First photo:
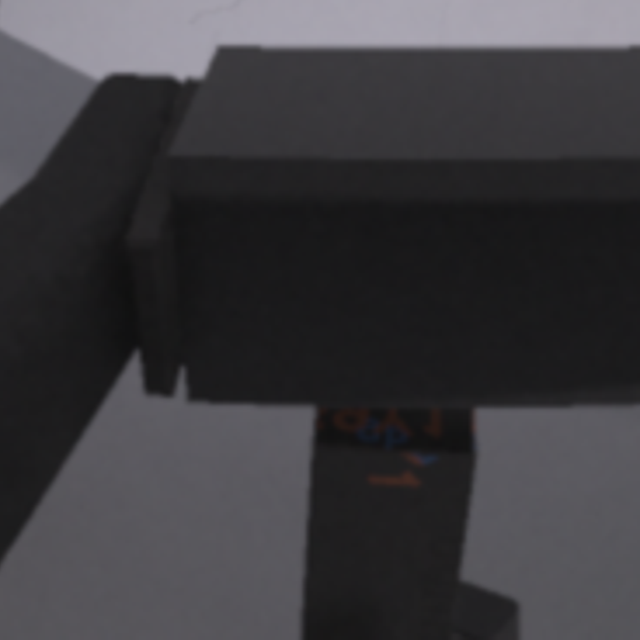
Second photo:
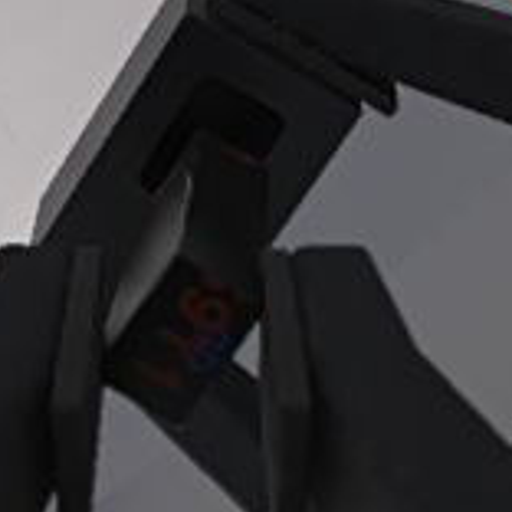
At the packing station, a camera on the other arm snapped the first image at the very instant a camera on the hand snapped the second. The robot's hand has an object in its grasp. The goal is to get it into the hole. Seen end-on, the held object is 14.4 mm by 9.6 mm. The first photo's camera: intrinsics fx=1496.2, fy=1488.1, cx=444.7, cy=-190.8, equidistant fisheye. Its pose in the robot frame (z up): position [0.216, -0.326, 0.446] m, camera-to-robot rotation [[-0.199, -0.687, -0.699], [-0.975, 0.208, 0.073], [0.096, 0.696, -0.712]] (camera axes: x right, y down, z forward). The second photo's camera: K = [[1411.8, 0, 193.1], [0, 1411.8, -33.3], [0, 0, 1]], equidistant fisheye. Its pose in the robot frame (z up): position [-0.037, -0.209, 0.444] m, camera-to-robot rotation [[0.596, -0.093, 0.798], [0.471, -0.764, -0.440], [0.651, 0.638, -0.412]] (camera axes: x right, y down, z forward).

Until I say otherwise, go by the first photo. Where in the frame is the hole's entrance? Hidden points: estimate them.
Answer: (370, 327)
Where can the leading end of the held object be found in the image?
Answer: (395, 416)
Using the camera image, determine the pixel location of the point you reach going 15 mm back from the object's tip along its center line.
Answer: (384, 533)
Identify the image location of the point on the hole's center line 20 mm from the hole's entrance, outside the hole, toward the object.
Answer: (375, 509)
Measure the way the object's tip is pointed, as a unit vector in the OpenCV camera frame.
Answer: [0.09, -0.96, -0.28]
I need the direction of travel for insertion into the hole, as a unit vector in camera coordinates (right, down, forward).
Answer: [0.00, -0.99, -0.17]
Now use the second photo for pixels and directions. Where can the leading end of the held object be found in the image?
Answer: (202, 196)
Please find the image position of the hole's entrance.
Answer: (211, 151)
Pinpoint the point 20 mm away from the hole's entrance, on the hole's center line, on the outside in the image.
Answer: (212, 222)
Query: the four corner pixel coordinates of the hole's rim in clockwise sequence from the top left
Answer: (204, 70), (292, 119), (218, 229), (132, 182)
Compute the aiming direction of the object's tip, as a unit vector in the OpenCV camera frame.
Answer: [0.05, -0.13, 0.99]
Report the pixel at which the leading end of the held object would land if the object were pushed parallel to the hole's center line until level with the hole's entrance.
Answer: (202, 164)
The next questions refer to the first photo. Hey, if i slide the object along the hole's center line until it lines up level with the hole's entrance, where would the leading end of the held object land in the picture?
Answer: (394, 327)
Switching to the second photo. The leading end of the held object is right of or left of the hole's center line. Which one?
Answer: left
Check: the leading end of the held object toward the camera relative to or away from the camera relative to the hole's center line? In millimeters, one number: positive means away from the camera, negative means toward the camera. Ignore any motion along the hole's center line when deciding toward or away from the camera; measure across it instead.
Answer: 2
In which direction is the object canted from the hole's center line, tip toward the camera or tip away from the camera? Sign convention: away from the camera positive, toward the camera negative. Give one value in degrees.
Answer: 8
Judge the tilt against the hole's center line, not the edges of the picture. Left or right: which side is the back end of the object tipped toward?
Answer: Left
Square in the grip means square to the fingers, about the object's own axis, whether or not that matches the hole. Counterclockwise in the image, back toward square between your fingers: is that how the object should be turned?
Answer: Yes
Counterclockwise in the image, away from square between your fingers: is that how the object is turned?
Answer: No
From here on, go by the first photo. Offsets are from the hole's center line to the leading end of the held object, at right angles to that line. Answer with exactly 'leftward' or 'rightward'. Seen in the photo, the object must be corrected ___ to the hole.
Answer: leftward
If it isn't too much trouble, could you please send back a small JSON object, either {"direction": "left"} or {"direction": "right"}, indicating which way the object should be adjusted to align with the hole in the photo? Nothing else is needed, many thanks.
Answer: {"direction": "left"}
